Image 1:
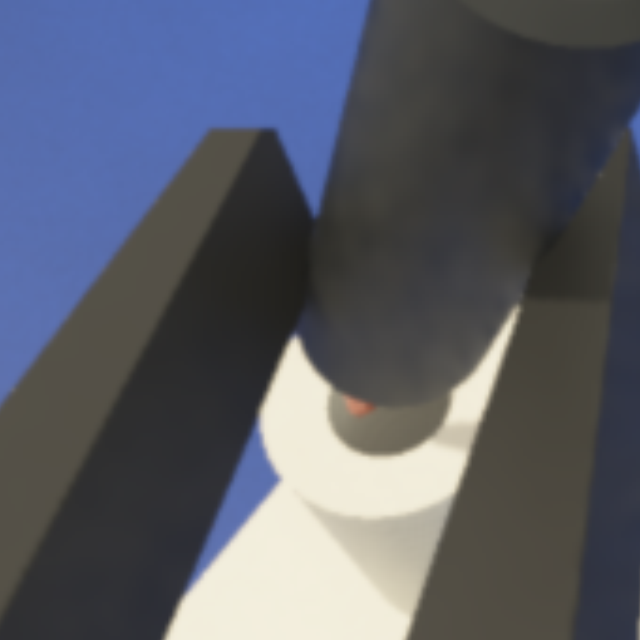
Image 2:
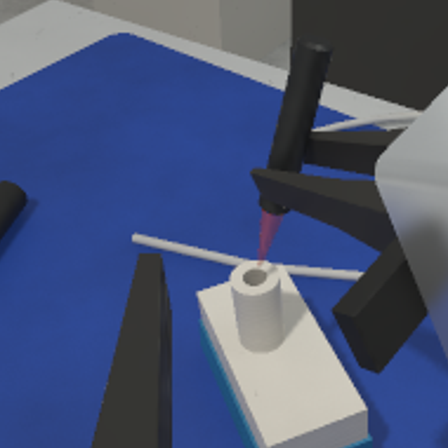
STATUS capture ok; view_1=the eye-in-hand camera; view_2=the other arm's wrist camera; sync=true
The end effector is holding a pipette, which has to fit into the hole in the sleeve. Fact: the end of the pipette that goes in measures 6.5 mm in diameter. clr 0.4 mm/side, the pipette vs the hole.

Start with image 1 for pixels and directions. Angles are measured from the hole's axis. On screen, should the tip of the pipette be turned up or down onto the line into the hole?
down
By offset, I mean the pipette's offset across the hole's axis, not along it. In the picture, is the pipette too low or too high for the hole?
It's too low in the picture.
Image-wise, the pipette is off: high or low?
Low
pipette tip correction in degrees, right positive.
18
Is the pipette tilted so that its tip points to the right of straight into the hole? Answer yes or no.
no
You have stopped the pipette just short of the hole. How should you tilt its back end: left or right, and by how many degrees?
Left, 18°
